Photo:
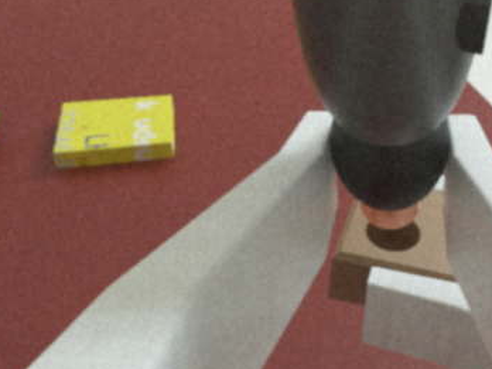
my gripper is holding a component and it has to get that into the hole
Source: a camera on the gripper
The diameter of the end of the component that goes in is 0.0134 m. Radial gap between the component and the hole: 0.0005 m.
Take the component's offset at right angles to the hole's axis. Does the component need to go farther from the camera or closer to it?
Farther from the camera, by 13.7 mm.
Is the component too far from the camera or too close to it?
Too close to the camera, by 13.7 mm.
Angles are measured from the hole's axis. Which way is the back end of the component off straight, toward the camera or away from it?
Toward the camera, by 20°.
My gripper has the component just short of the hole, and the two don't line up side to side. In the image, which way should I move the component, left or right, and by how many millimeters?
Right, 1.7 mm
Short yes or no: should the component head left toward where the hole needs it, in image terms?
No
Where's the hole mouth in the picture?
(393, 231)
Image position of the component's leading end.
(390, 205)
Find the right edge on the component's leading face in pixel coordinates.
(416, 209)
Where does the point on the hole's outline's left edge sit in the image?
(365, 227)
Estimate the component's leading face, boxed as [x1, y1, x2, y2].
[364, 183, 416, 229]
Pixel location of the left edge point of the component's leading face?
(364, 202)
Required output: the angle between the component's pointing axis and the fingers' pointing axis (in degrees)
56
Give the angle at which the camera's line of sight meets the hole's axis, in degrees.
47
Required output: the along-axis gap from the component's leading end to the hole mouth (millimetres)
20.7
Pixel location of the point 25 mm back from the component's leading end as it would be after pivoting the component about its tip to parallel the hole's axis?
(405, 115)
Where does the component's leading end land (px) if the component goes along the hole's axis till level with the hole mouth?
(380, 269)
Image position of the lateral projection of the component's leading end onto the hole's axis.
(403, 170)
